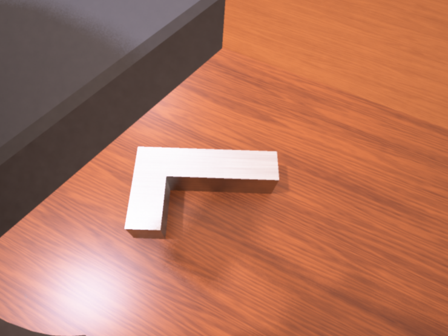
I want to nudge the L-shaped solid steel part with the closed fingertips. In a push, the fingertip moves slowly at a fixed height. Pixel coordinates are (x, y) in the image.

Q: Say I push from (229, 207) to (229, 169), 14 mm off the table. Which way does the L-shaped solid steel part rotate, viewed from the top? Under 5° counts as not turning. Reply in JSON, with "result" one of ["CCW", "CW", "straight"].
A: {"result": "CCW"}
